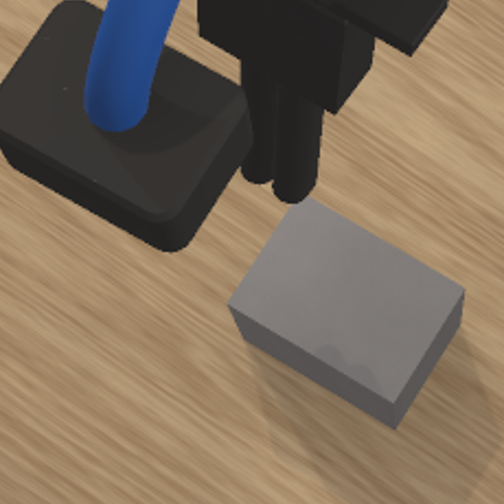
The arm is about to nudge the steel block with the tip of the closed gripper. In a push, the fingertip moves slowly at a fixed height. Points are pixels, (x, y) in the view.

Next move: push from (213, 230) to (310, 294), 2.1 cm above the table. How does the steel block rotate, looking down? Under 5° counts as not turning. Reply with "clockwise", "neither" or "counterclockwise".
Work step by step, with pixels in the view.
In the view, it goes mostly right.
The center of mass is at (349, 314). Projected to the push's height, it's at (350, 320).
The push's line passes through the center of mass.
Pushing right, through the center of mass, slides it with almost no turn.
Answer: neither
